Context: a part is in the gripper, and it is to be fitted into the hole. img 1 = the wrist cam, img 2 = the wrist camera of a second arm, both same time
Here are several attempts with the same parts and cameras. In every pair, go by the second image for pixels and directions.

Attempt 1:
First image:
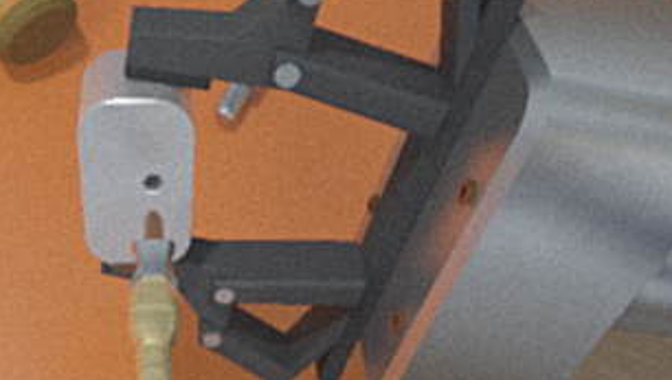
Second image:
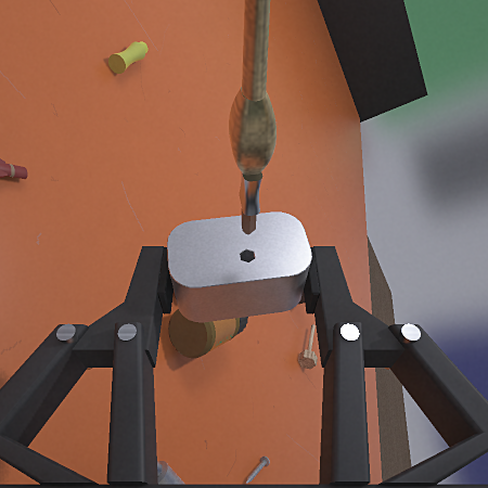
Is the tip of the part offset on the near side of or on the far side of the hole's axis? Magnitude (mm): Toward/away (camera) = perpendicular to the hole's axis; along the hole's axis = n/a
0.0 mm
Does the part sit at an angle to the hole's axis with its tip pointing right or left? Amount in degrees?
0 degrees
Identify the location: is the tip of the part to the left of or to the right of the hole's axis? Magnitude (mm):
0.0 mm
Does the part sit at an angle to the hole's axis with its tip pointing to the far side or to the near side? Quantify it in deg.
0 degrees
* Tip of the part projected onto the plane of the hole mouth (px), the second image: (247, 255)

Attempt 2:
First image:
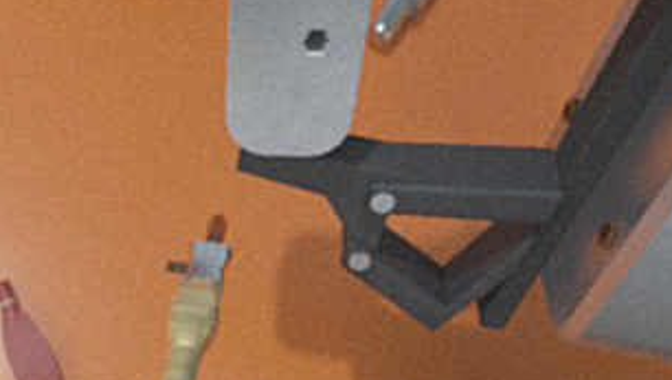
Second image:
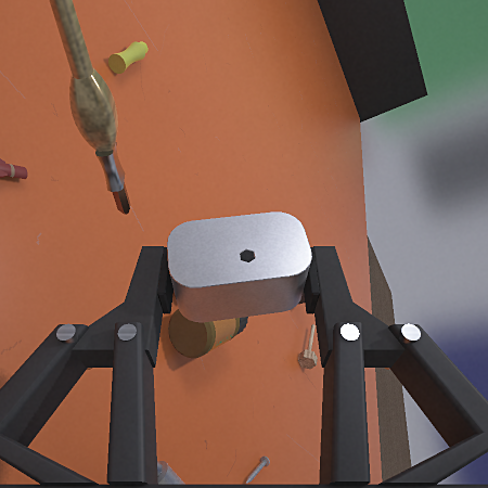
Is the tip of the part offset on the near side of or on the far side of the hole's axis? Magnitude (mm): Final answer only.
Far side, 16.6 mm
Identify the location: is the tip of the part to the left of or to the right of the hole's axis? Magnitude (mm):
Left, 30.7 mm
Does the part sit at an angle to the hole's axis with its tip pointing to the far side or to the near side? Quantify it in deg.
Near side, 4 degrees
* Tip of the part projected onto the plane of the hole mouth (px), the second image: (130, 226)

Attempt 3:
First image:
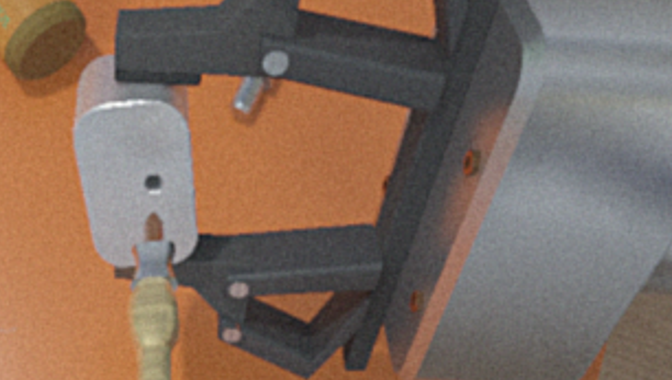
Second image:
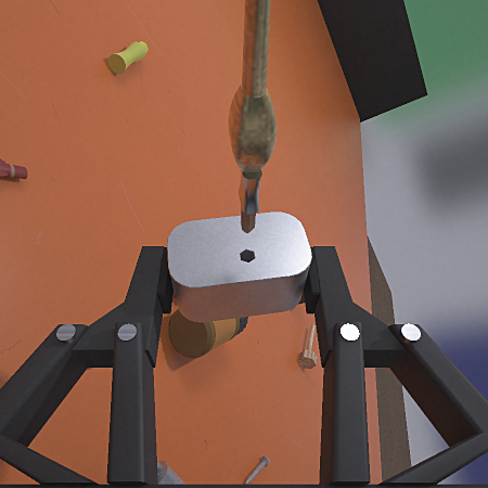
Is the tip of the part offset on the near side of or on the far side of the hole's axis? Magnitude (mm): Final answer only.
0.0 mm
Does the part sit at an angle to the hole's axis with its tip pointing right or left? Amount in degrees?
0 degrees
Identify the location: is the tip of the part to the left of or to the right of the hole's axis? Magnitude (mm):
Left, 0.2 mm
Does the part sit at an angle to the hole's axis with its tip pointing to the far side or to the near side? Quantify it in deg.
0 degrees
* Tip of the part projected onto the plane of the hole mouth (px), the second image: (246, 255)

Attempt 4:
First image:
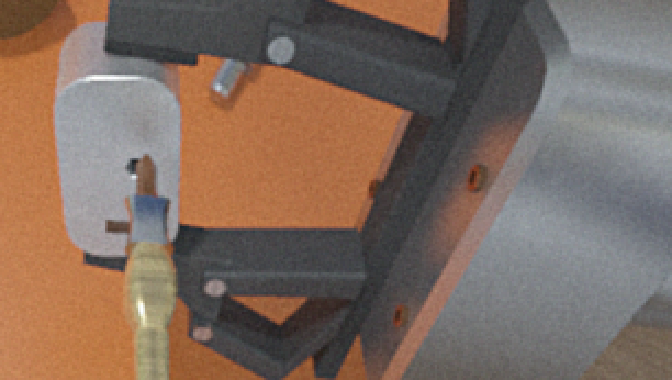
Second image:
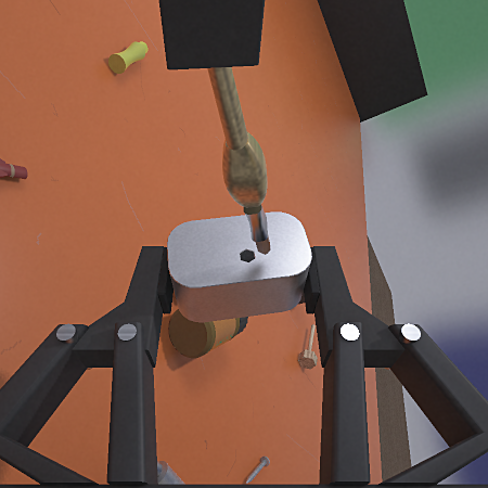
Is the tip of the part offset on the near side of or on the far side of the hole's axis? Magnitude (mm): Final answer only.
Near side, 0.8 mm
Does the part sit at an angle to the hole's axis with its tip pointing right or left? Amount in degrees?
Right, 11 degrees
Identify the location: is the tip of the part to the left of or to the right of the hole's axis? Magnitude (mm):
Right, 4.7 mm
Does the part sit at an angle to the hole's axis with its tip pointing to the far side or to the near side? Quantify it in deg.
Far side, 4 degrees
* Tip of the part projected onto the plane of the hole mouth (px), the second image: (264, 259)

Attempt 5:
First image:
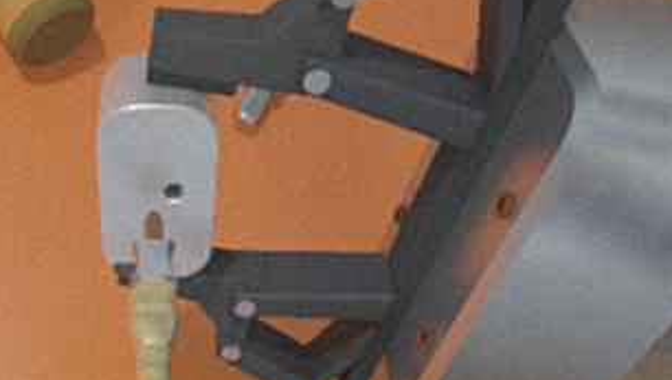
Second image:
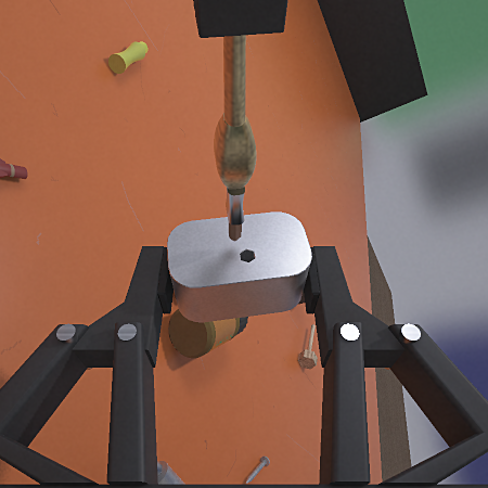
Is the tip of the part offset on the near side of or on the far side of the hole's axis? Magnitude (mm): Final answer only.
Far side, 3.6 mm
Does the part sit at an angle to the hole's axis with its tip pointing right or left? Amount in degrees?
0 degrees
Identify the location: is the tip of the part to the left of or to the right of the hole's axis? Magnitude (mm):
Left, 3.5 mm
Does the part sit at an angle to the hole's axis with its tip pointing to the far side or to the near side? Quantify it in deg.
Far side, 1 degree
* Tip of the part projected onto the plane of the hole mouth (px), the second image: (234, 245)

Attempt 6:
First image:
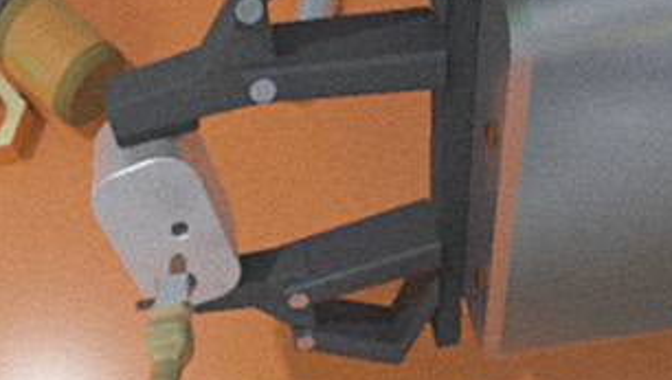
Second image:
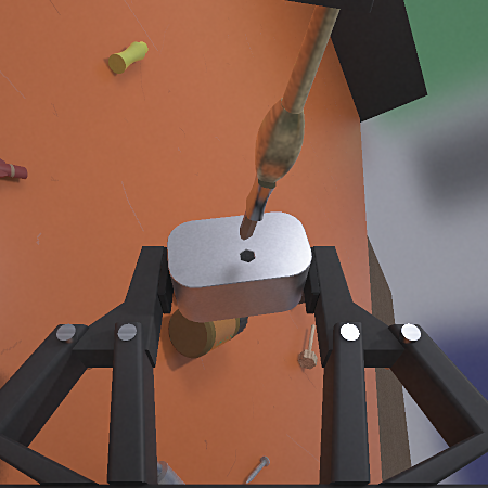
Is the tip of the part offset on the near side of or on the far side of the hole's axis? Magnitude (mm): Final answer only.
Far side, 0.8 mm
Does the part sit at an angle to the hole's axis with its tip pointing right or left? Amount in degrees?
Left, 12 degrees
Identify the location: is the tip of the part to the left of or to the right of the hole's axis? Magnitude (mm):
Left, 1.1 mm
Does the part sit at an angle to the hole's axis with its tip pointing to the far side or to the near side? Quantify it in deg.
Near side, 3 degrees
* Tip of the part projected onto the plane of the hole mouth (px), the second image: (243, 253)
